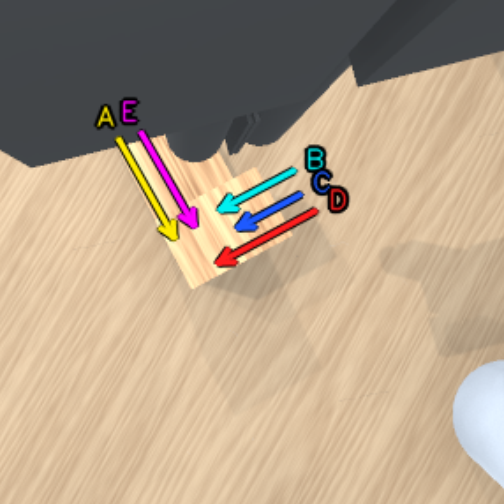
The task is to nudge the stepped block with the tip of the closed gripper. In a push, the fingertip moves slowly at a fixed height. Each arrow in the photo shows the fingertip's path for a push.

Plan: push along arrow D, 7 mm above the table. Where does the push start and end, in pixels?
From (314, 211) to (218, 262)

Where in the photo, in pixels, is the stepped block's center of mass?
(206, 214)

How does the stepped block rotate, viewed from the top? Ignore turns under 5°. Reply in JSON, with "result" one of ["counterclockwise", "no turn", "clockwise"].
{"result": "clockwise"}
